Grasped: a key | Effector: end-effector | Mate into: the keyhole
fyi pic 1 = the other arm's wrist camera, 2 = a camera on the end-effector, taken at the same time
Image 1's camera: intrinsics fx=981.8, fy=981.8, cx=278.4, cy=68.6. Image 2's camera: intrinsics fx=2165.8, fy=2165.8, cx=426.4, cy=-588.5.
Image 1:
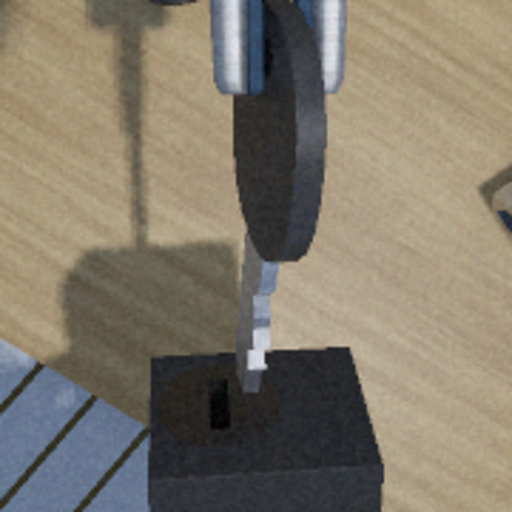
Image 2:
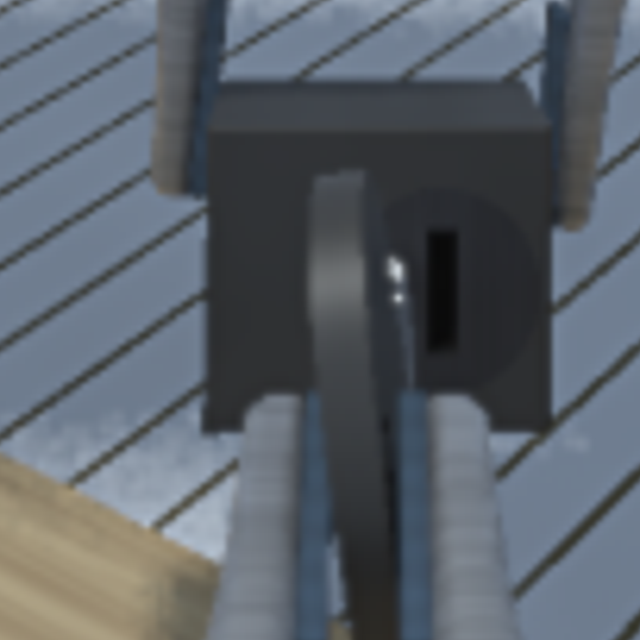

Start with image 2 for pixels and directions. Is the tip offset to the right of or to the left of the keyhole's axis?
Left

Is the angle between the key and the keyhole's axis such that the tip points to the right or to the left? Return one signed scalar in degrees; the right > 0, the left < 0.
4

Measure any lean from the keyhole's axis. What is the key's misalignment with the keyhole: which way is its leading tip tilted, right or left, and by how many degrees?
Right, 4 degrees

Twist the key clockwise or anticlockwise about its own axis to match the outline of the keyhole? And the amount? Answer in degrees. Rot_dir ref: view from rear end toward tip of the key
Clockwise, 8°

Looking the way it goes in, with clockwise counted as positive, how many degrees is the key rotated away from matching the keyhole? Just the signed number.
-8

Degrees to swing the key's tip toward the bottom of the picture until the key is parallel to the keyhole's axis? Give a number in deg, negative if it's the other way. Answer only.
-2

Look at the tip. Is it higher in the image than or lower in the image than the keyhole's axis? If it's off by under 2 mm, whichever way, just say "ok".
ok
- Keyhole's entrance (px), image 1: (218, 403)
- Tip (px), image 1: (248, 385)
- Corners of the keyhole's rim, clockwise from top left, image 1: (207, 380), (226, 379), (231, 428), (210, 430)
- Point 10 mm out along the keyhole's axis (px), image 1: (218, 330)
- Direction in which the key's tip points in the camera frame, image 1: [-0.09, 0.93, 0.37]
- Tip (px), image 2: (396, 295)
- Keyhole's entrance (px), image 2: (442, 290)
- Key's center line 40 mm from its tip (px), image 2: (363, 455)
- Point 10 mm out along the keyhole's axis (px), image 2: (449, 327)
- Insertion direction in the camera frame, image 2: [-0.05, 0.15, 0.99]
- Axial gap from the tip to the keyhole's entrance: 2.6 mm
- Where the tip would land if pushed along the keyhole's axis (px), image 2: (395, 286)
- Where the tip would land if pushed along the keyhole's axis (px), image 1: (248, 403)

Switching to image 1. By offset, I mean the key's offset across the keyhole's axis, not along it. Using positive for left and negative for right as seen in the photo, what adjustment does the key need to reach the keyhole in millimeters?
+3.4 mm
